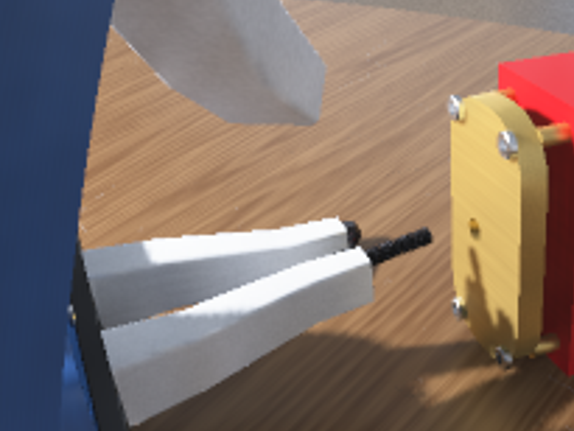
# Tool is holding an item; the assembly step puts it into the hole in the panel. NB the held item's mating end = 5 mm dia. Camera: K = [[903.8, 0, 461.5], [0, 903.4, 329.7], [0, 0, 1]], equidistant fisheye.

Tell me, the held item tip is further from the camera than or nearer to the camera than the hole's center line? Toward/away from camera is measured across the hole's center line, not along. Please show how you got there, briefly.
Leading end at x=428, y=235, hole at x=475, y=230
Gap along the axis ≈ 11.0 mm
Pushed straight in, it lands at x=465, y=225
Its miss has a component of 7.7 px further from the camera
Scale that way ≈ 1.49 px/mm
Offset = 7.7 / 1.49 = 5.2 mm
Answer: Further

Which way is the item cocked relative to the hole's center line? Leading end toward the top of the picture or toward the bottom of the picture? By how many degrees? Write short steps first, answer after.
Leading end at x=428, y=235
10 mm back along its center line: x=395, y=248
If it were straight, that would be at x=394, y=244
The difference has a component of 4.1 px toward the bottom of the picture
At about 3.81 px/mm, that's 4.1 / 3.81 = 1.1 mm
Its rear end leans asin(1.1 / 10) = 6° that way, so its leading end points toward the top of the picture
Answer: 6° up

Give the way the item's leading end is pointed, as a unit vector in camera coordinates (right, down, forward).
[0.88, -0.37, 0.31]

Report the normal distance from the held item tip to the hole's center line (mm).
5.5
